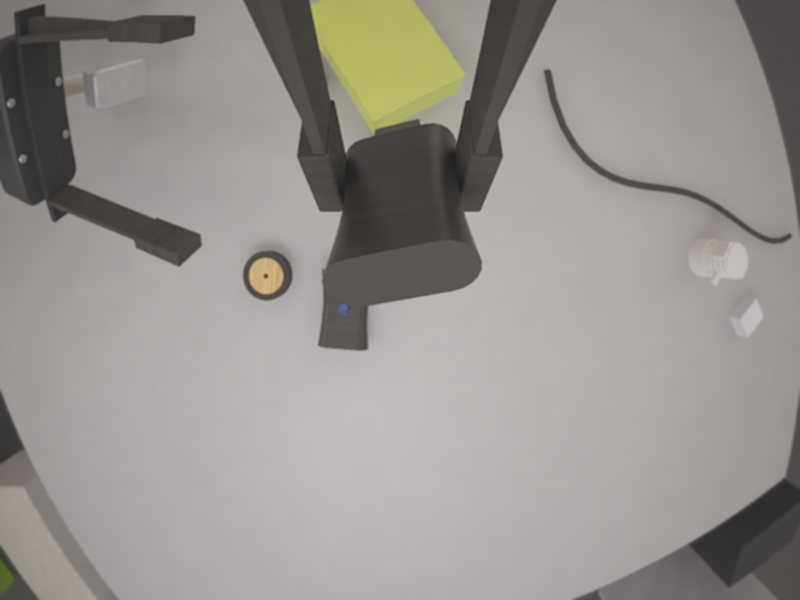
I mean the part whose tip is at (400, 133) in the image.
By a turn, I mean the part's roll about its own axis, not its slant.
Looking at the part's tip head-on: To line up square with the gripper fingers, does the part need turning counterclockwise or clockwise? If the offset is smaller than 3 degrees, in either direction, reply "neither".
Counterclockwise
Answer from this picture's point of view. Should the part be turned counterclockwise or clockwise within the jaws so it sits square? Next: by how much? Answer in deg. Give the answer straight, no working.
15 degrees clockwise
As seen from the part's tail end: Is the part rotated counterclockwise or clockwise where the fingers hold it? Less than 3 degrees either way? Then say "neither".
Counterclockwise
